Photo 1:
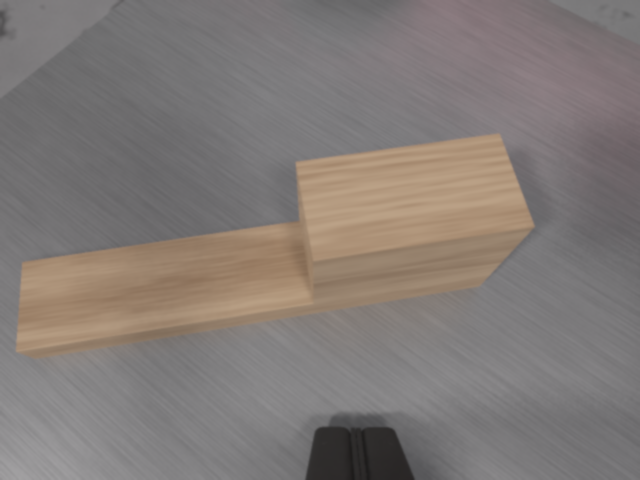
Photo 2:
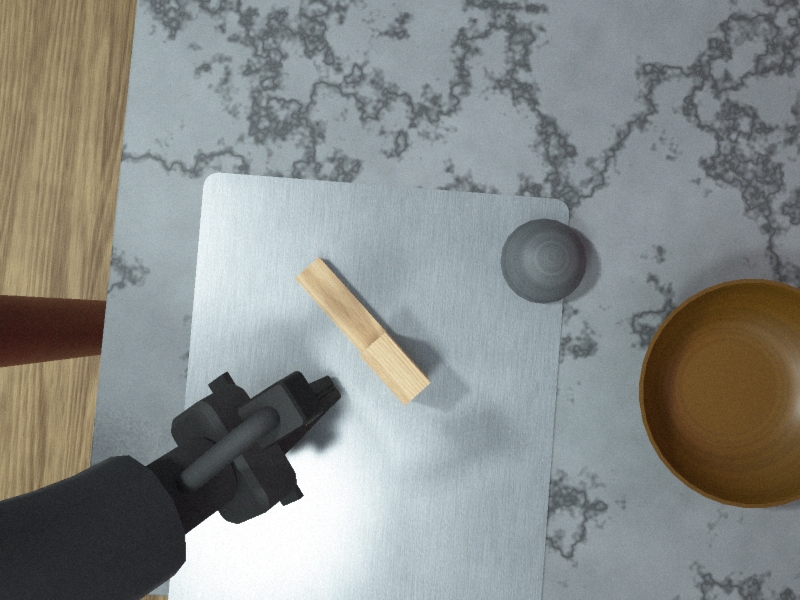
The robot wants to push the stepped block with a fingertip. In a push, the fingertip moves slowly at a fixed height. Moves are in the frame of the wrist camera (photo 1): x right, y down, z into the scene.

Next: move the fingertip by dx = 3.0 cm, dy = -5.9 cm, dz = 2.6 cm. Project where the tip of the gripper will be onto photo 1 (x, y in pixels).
(446, 217)

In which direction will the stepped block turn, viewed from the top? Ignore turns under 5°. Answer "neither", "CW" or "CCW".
CCW
